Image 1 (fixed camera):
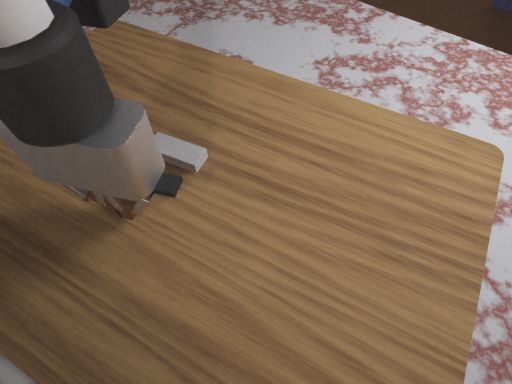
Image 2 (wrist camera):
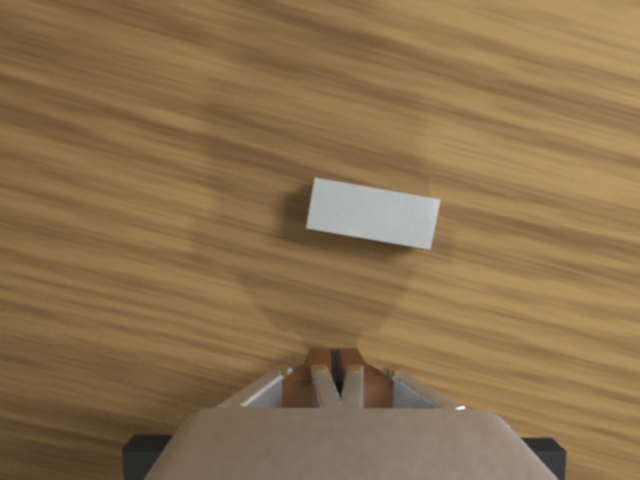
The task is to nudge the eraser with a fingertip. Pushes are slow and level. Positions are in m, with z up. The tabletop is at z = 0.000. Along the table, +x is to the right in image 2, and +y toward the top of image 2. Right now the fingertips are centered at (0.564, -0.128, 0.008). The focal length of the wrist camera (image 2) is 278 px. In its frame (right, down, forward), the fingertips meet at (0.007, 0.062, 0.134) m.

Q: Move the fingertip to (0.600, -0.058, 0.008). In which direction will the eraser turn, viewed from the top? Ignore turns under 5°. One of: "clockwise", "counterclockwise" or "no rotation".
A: counterclockwise
